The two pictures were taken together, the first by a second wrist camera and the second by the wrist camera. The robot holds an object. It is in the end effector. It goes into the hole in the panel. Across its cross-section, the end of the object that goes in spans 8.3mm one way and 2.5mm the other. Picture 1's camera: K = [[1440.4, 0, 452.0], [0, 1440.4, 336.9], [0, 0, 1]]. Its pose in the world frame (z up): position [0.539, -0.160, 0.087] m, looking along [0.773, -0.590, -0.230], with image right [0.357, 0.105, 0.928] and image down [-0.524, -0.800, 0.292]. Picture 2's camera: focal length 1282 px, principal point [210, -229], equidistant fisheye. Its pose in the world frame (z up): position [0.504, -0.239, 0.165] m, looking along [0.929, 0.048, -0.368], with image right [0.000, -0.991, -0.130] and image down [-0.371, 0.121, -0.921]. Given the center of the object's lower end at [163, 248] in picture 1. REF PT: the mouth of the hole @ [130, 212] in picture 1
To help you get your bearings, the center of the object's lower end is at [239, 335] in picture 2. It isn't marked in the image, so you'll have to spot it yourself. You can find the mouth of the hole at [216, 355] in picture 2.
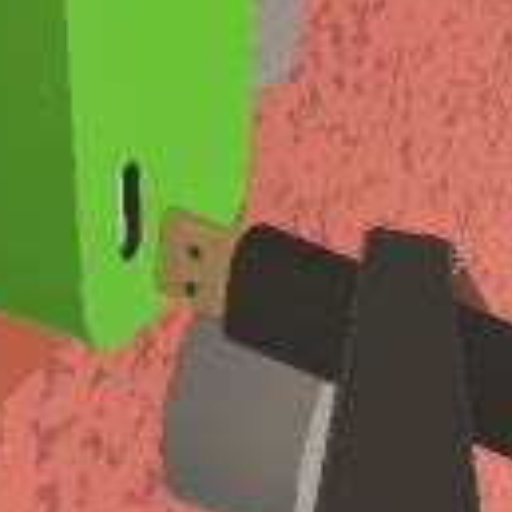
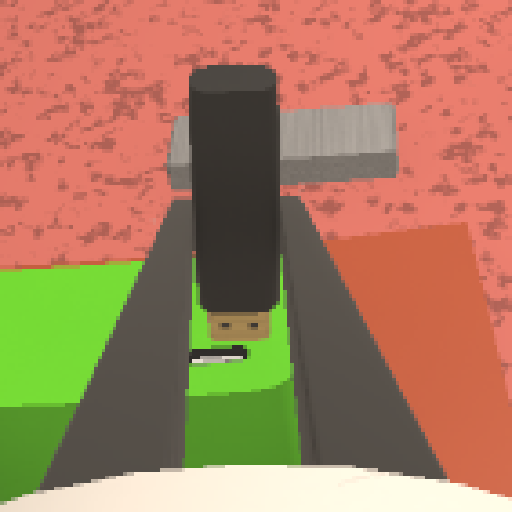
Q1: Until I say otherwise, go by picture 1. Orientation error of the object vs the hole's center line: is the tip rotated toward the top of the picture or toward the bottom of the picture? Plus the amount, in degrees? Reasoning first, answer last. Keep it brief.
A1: Tip at [163, 248]
20 mm back along its center line: [388, 341]
If it were straight, that would be at [391, 319]
The difference has a component of 21.5 px toward the bottom of the picture
At about 12.87 px/mm, that's 21.5 / 12.87 = 1.7 mm
Its rear end leans asin(1.7 / 20) = 5° that way, so its tip points toward the top of the picture
Final answer: Up, 5°
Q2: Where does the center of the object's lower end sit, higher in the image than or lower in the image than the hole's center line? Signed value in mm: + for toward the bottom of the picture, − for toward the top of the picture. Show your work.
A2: Tip at [163, 248], hole at [130, 212]
Gap along the axis ≈ 2.2 mm
Pushed straight in, it lands at [139, 240]
Its miss has a component of 24.3 px toward the bottom of the picture
Scale that way ≈ 12.53 px/mm
Offset = 24.3 / 12.53 = 1.9 mm
Final answer: 1.9
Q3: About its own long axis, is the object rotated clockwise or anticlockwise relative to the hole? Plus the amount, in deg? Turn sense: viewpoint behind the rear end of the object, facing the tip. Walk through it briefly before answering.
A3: Across its tip, its midline runs from [159, 288] to [167, 206]
Matched to the hole, that would run from [159, 288] to [167, 206]
So it's rolled about 0°
Final answer: 0°
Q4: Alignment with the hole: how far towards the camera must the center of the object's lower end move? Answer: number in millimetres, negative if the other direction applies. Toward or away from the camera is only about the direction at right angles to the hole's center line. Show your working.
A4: Picture 1: tip at [163, 248], hole at [130, 212]
Picture 2: tip at [239, 335], hole at [216, 355]
Let g be the gap along the axis, d the offset away from picture 1's camera, and s the offset downward in picture 1
s ≈ 1.9 mm
In picture 1 it looks 3.3 mm out along the axis: 0.89 g + 0.45 d = 3.3
In picture 2 it looks 3.5 mm across the axis (right is positive): 0.7 d + 0.71 s = 3.5
Solving: g = 2.2 mm, d = 3.1 mm
Final answer: 3.1
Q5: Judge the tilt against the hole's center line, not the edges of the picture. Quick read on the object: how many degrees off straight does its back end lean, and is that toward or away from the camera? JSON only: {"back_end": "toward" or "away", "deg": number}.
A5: {"back_end": "away", "deg": 3}
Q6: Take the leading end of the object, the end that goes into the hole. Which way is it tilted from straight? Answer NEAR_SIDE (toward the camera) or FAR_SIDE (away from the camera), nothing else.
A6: NEAR_SIDE
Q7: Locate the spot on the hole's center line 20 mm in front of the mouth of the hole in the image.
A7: [361, 284]
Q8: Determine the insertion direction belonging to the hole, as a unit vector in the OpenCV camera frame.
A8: [-0.93, -0.29, 0.23]
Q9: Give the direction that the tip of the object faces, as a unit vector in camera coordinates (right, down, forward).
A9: [-0.91, -0.37, 0.17]
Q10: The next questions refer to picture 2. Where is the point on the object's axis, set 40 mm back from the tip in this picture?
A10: [233, 102]
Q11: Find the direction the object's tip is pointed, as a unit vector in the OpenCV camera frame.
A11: [0.03, 0.93, 0.38]
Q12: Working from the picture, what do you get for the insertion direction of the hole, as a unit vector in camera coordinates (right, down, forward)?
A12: [0.13, 0.92, 0.37]
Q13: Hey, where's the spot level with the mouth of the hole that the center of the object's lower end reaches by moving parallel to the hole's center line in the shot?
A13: [241, 346]
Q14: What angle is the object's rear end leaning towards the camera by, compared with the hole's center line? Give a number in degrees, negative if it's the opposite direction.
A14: 1
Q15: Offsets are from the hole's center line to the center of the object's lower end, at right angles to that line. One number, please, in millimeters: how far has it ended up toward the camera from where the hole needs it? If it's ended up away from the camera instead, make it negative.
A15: -0.8 mm
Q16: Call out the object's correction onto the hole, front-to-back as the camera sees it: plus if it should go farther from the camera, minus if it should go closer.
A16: -0.8 mm
